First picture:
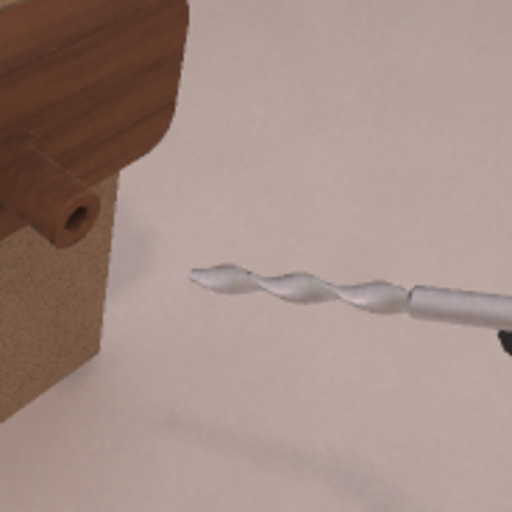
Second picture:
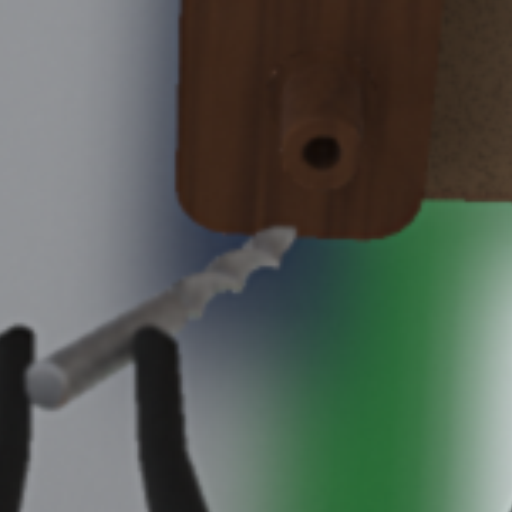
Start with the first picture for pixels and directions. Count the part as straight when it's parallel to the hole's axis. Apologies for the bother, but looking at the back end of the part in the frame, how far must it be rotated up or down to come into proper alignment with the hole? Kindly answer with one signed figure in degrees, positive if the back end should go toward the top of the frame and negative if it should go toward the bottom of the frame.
-26.5°

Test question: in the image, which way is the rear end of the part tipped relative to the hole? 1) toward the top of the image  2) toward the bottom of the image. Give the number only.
1

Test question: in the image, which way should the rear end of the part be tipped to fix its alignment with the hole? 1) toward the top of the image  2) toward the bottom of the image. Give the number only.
2

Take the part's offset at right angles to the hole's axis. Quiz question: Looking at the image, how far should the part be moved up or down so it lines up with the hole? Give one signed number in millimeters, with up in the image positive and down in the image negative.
-4 mm

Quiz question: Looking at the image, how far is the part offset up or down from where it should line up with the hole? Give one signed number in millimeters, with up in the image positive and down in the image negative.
+4 mm

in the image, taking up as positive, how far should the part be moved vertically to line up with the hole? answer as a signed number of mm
-4 mm

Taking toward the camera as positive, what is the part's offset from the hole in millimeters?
3 mm

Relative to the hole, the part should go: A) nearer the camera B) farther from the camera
B

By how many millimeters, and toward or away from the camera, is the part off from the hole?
3 mm toward the camera.
